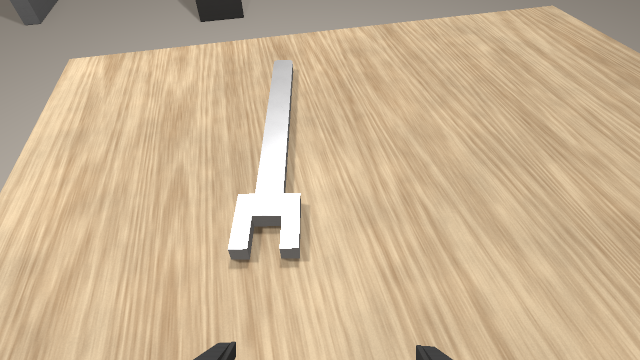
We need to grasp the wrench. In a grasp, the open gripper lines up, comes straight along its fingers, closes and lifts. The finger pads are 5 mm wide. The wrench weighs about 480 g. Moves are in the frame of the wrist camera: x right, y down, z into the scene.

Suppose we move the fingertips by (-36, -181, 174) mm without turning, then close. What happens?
The fingers miss it, and close on air.

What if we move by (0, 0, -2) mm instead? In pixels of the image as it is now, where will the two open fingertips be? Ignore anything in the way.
(234, 352) and (417, 355)

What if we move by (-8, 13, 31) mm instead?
(233, 344) and (375, 347)

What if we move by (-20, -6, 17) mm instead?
(194, 312) and (351, 315)
